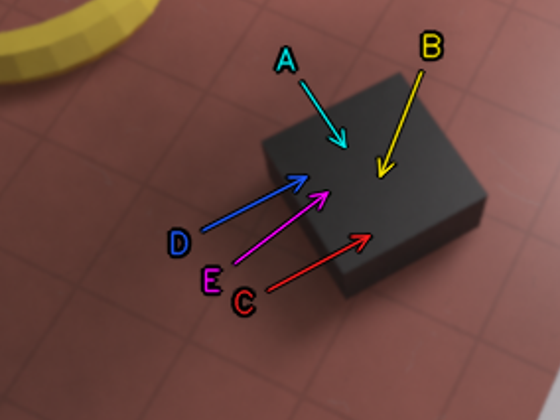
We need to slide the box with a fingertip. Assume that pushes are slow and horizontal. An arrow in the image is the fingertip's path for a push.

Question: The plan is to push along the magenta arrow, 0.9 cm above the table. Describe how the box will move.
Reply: It slides, and turns clockwise by about 10° (seen from above).
